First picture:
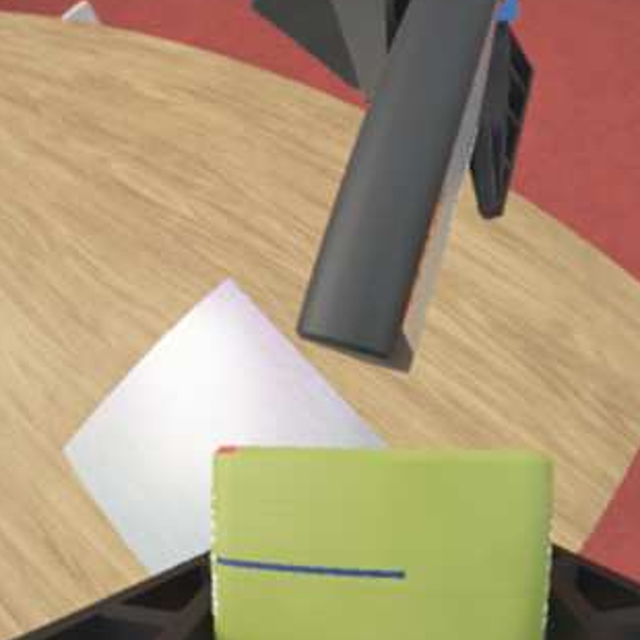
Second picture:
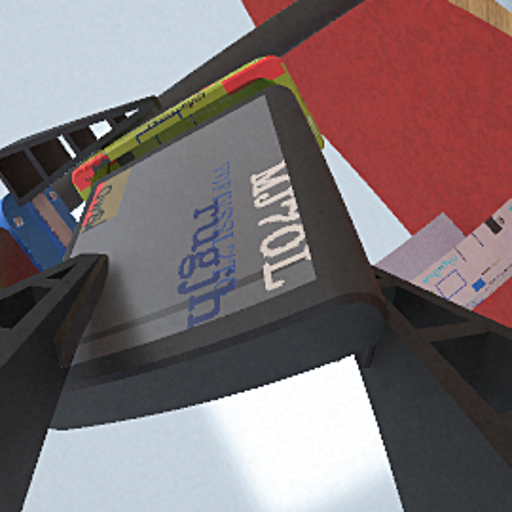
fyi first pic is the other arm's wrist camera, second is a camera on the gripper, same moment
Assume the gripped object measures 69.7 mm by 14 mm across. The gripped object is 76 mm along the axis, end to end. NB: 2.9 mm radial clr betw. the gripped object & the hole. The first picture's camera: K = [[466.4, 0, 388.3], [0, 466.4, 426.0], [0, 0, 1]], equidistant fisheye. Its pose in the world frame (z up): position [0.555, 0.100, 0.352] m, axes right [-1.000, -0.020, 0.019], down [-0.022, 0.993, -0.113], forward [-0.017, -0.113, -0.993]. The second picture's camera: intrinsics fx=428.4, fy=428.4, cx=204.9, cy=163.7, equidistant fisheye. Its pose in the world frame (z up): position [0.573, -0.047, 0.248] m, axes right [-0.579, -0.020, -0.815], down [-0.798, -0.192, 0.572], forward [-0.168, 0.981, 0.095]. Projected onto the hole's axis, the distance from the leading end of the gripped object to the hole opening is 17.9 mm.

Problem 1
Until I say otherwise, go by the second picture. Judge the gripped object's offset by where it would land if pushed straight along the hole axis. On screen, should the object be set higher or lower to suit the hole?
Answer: lower

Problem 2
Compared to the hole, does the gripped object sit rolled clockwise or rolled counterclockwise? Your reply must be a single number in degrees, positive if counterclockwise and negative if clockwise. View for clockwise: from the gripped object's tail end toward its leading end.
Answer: 1

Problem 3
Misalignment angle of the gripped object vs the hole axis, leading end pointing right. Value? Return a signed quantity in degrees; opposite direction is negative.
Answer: 0

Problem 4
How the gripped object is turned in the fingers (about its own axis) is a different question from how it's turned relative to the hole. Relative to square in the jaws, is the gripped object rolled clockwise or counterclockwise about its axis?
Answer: Counterclockwise

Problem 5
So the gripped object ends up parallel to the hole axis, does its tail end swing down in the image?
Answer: No

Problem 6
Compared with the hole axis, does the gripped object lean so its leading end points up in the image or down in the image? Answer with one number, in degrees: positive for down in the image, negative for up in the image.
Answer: -17
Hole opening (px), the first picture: [371, 451]
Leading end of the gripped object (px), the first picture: [369, 361]
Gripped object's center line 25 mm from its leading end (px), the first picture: [402, 243]
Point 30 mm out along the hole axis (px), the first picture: [375, 298]
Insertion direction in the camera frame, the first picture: [-0.02, 1.00, -0.06]
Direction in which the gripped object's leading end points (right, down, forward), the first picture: [-0.27, 0.96, 0.10]
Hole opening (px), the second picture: [187, 150]
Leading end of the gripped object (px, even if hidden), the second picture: [189, 153]
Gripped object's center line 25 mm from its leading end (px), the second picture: [185, 202]
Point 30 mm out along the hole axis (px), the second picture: [180, 171]
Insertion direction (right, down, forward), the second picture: [0.02, -0.22, 0.98]
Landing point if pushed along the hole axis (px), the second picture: [192, 142]
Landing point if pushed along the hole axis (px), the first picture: [366, 451]

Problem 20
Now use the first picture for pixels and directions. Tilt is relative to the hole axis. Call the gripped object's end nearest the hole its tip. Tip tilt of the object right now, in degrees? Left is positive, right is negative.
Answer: +14°

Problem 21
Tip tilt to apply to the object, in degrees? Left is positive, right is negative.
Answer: -14°
